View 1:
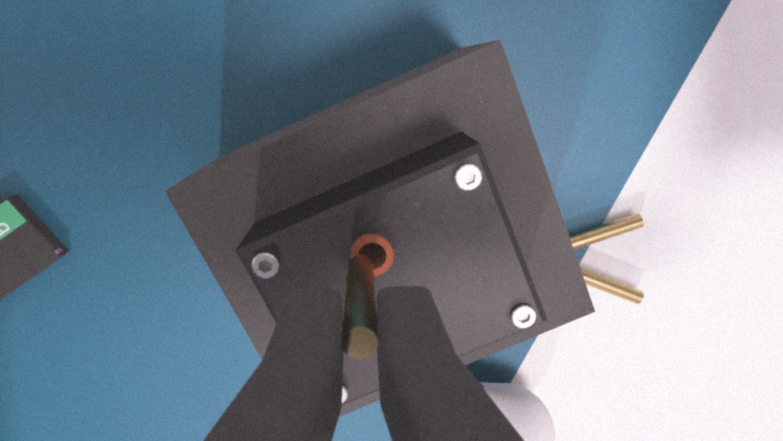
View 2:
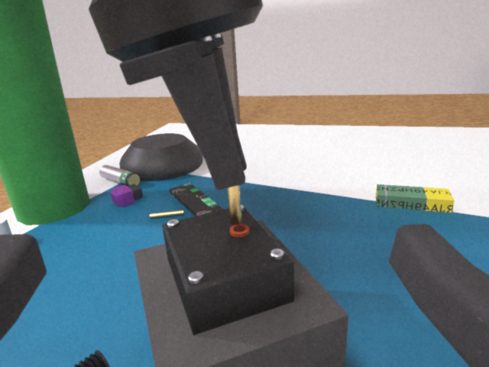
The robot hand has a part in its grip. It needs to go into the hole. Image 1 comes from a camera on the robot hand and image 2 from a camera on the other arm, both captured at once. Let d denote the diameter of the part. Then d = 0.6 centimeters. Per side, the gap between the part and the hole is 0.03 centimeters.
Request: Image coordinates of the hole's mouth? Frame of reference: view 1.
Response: [372, 256]
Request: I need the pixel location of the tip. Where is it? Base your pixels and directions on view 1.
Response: [360, 267]
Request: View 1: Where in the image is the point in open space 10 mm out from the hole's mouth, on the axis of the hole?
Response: [373, 272]
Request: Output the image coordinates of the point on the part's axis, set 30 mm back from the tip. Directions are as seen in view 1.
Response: [359, 331]
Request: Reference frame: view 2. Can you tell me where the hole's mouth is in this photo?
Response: [239, 228]
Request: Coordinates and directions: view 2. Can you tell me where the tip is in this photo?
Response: [236, 222]
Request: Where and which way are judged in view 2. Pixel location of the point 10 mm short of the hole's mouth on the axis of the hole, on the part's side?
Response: [238, 211]
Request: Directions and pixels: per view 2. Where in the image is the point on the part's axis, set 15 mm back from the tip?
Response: [233, 195]
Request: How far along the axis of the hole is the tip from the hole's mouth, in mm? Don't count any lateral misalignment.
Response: 2.3 mm
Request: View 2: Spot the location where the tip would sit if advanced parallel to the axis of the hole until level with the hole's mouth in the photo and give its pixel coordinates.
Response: [236, 226]
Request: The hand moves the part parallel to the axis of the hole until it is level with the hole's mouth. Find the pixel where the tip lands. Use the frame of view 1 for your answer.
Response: [360, 263]
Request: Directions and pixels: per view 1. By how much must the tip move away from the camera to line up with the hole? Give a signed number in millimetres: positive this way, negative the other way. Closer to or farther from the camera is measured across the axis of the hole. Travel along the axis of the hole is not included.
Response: -1.7
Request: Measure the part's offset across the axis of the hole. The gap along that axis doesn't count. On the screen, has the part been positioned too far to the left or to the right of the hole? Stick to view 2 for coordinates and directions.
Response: It has been positioned too far to the left.
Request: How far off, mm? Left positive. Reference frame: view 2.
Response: 1.5 mm
